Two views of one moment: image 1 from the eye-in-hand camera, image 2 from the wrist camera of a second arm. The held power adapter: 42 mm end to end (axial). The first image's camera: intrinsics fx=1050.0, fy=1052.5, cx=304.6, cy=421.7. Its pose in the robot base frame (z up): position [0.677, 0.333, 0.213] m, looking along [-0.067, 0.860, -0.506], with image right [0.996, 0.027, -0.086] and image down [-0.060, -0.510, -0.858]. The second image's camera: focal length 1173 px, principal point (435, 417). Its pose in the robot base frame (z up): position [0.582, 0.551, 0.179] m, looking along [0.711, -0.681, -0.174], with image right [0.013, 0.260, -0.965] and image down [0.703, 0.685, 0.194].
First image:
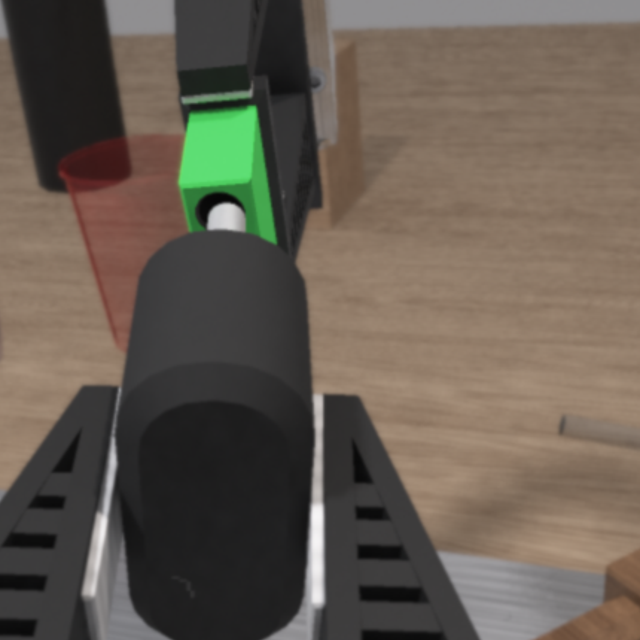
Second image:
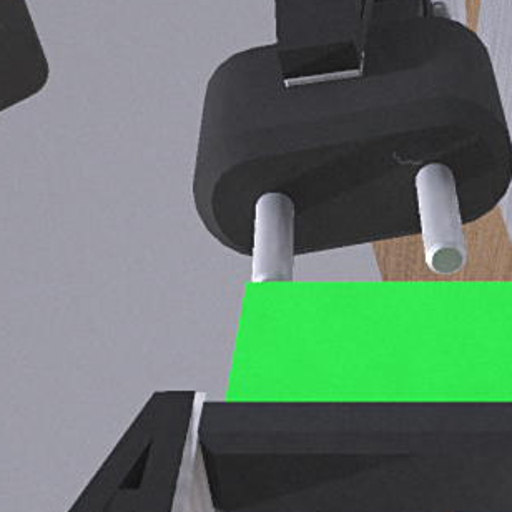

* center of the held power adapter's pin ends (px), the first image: (227, 285)
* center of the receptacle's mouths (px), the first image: (232, 274)
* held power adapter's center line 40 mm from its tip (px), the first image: (216, 520)
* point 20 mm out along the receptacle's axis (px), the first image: (223, 380)
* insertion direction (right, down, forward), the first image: [0.00, -0.72, 0.70]
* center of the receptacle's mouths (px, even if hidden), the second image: (386, 312)
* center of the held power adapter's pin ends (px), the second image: (359, 275)
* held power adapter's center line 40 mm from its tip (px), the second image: (349, 96)
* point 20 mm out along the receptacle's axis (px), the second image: (391, 199)
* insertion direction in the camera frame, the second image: [0.00, 0.71, -0.70]
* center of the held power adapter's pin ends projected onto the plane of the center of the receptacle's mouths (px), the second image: (356, 313)
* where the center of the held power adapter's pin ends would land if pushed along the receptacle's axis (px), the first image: (229, 254)
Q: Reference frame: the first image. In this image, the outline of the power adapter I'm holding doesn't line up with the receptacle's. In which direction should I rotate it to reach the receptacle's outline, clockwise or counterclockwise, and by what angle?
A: Counterclockwise, 9°.
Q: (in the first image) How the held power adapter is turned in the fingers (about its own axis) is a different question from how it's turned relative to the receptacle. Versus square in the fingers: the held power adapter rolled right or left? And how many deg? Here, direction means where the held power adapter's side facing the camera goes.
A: 0 deg
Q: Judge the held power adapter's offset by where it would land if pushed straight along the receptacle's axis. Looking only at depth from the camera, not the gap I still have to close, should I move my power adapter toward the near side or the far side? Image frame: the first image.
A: Toward the far side.
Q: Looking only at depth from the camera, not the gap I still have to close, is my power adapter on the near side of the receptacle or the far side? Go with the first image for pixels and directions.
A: It's on the near side.
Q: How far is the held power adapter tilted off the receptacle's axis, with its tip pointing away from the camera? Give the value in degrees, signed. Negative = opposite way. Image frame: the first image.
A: +5
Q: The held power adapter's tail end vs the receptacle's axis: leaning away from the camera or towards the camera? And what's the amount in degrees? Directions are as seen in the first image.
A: towards, 5 deg
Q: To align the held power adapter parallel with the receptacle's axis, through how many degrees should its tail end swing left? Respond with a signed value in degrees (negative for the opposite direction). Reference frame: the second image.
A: -4
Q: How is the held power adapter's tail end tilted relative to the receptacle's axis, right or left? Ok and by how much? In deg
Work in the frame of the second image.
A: left, 4 deg
